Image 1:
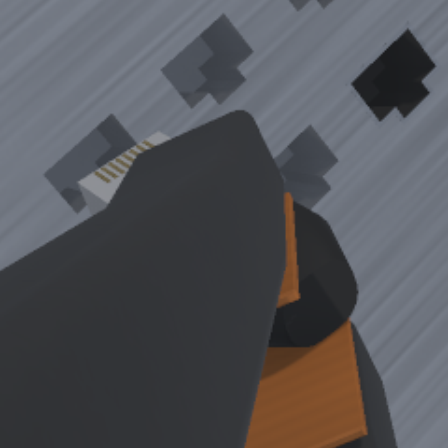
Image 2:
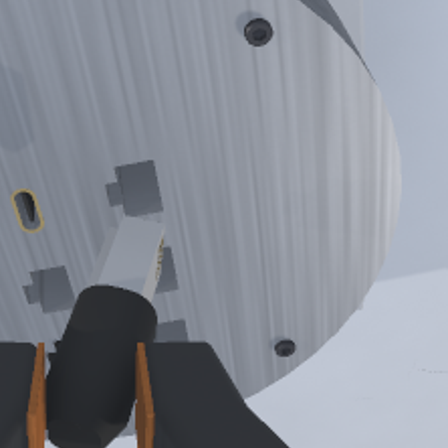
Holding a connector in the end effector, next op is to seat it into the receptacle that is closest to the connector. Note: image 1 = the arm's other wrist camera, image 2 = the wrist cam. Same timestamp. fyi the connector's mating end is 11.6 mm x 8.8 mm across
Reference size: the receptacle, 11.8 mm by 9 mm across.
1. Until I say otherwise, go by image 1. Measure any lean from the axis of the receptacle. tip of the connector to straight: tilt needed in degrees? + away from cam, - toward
+17.1°

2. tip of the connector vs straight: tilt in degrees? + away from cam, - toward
-17.1°

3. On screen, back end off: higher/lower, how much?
Lower, 11.0°

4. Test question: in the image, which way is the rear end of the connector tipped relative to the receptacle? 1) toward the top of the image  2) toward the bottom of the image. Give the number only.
2

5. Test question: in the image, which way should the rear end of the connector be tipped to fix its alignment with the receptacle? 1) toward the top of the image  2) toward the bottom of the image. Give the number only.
1

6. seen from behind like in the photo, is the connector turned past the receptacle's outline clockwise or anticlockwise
clockwise

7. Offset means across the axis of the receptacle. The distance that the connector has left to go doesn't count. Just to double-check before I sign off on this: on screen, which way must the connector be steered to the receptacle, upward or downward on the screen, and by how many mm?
Upward, 0.8 mm

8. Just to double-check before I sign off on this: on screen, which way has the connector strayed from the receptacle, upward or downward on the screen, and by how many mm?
Downward, 0.8 mm

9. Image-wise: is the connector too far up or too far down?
Too far down
